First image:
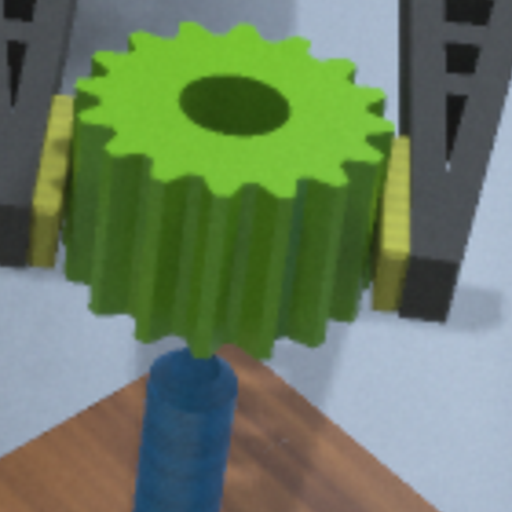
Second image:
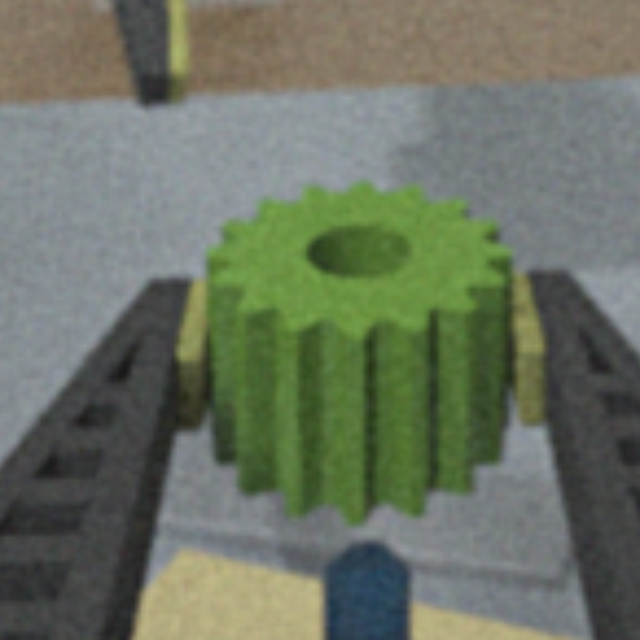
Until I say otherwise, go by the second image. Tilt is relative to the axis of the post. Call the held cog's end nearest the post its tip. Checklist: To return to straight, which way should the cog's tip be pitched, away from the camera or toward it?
The tip should be pitched 6° toward the camera.
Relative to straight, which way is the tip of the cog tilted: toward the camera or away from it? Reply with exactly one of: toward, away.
away
